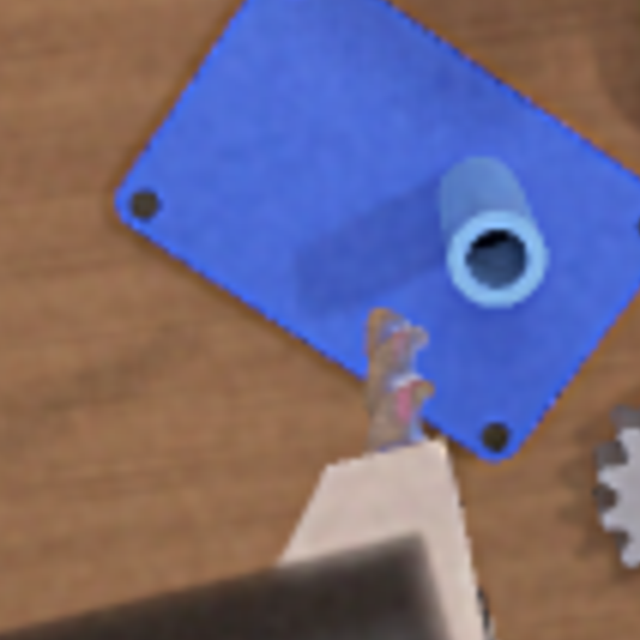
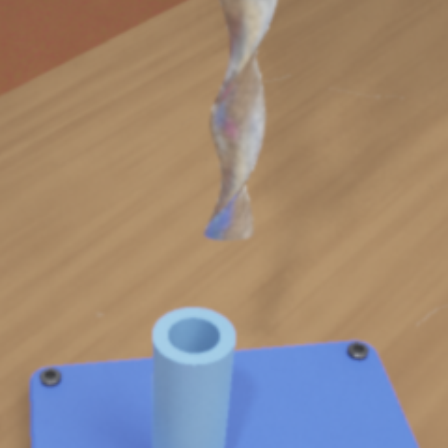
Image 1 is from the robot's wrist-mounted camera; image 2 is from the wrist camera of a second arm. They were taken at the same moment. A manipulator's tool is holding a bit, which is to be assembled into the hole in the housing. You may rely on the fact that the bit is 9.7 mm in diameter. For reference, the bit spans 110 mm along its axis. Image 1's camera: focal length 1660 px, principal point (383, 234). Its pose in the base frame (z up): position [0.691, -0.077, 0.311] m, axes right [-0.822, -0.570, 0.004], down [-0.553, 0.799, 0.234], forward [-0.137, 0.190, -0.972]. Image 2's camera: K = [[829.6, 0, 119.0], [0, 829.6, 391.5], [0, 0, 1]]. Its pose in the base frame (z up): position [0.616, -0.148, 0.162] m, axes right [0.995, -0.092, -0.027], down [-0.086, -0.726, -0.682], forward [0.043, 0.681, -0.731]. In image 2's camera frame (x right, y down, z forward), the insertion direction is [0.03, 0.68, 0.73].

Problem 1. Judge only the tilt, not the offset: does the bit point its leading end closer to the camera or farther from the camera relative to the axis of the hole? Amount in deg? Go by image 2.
0 deg
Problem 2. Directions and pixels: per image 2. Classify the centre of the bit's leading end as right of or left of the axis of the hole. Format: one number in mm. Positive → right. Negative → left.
5.2
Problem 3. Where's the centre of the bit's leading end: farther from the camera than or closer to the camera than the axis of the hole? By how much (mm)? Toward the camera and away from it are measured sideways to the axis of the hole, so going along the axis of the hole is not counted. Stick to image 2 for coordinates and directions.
farther, 17.5 mm
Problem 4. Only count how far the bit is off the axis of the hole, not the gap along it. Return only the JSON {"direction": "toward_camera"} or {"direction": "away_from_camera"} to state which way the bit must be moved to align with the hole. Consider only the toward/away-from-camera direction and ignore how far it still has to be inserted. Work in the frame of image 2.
{"direction": "toward_camera"}
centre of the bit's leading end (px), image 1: (395, 328)
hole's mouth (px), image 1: (497, 259)
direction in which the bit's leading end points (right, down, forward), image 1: [-0.01, -0.23, 0.97]
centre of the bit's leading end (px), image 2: (228, 233)
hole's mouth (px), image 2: (194, 335)
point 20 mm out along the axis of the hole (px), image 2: (198, 249)
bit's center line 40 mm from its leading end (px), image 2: (244, 26)
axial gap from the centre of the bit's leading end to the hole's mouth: 10.9 mm
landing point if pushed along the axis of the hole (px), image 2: (224, 278)
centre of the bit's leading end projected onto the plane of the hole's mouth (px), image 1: (394, 308)
